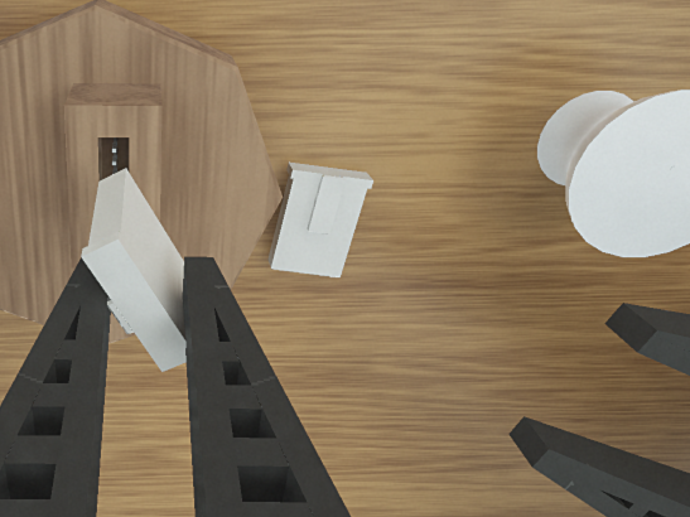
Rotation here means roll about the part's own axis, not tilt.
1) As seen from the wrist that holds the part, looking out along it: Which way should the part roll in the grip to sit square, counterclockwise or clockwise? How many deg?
29° clockwise

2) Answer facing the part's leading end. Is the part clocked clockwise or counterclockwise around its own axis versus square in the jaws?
Clockwise
